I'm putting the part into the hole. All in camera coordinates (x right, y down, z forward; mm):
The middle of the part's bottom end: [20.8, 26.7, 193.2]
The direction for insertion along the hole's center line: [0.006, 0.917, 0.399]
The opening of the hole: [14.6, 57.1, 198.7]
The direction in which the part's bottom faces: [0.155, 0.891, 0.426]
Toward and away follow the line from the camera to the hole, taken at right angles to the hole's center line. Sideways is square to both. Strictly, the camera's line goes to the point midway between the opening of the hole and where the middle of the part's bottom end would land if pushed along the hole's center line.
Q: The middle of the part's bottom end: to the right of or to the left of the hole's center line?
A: right
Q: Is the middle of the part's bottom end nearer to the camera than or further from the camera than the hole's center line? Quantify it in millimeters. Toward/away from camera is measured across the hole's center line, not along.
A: further, 8 mm
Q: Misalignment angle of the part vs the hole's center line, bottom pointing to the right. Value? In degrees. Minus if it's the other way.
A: 8
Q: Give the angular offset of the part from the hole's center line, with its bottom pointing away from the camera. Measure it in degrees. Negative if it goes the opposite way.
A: 3
